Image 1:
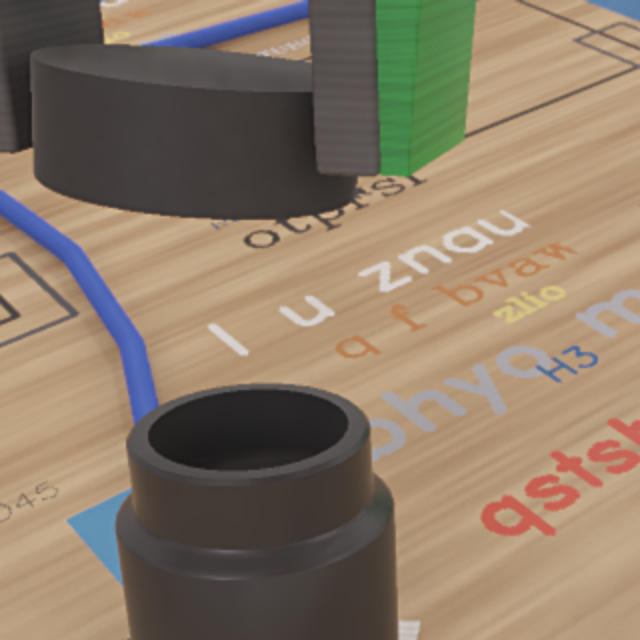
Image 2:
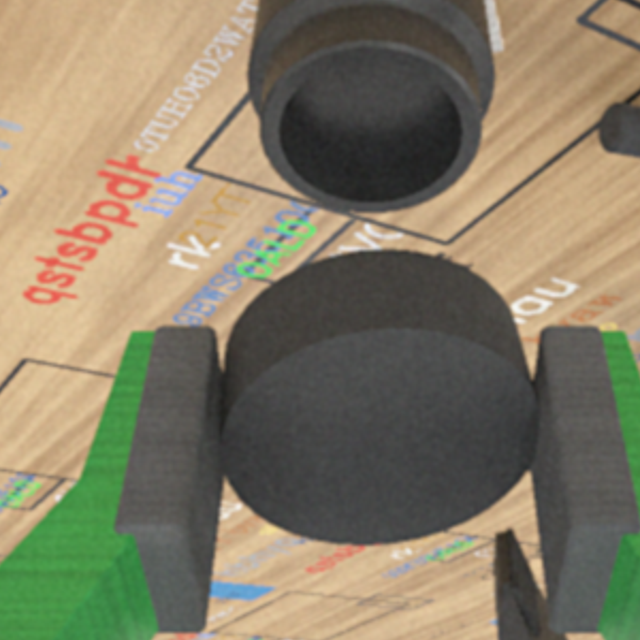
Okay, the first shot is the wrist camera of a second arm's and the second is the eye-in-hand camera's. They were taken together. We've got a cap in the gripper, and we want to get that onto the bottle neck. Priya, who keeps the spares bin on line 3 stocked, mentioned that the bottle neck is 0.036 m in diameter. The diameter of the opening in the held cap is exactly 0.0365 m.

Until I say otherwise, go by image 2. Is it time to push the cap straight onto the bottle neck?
No. Swing the cap's back end 5.3 degrees left and 5.1 degrees farther from the camera, pivoting on its leading end. Shift the cap 0.05 cm left and 0.87 cm closer to the camera. Then push it straight on.

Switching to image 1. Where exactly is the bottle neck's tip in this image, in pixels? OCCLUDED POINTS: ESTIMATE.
(248, 427)

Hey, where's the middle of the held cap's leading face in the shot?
(198, 183)

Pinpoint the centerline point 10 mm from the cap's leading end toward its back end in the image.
(200, 103)

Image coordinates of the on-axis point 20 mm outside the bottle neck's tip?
(237, 297)

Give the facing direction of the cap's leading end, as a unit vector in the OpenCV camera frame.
[-0.10, 0.91, 0.40]

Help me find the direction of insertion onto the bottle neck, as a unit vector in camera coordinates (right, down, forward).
[0.02, 0.89, 0.45]

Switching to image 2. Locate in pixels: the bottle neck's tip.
(370, 135)

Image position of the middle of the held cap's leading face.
(372, 361)

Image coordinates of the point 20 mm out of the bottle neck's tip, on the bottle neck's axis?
(369, 223)

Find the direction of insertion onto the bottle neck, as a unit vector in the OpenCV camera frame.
[0.00, -0.62, 0.78]

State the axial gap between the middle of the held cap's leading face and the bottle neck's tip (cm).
3.82 cm

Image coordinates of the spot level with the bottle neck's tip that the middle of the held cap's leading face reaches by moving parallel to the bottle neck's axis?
(373, 176)

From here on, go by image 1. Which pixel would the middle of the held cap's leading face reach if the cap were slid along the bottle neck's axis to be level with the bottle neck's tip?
(223, 451)
